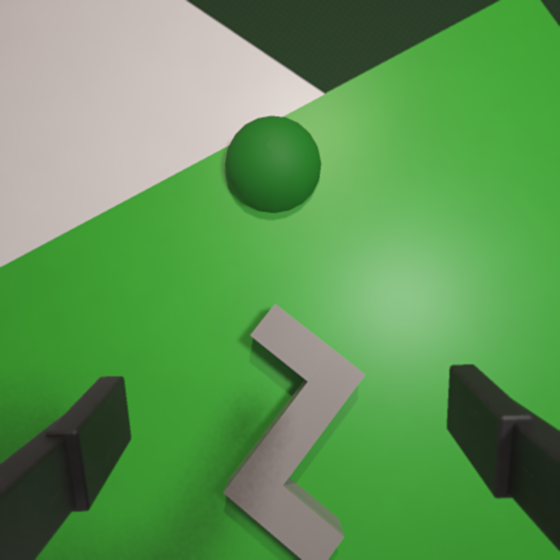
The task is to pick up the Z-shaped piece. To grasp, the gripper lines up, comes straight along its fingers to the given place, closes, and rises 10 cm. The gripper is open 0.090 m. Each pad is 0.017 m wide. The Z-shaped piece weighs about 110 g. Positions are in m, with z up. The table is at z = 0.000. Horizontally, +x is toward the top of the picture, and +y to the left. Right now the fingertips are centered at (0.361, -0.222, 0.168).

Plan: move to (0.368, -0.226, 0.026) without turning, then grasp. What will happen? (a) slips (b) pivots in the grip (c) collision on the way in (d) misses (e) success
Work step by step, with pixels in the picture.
Open fingertips: (220, 358) and (366, 353)
Their height above the table: 0.026 m
Way in: clear.
The fingers overlap it by 0.003 m from their tips.
They meet a corner or a slope.
That's too steep for friction to hold.
Answer: a

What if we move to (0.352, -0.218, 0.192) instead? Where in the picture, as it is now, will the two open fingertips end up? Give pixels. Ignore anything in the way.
(71, 466) and (473, 453)
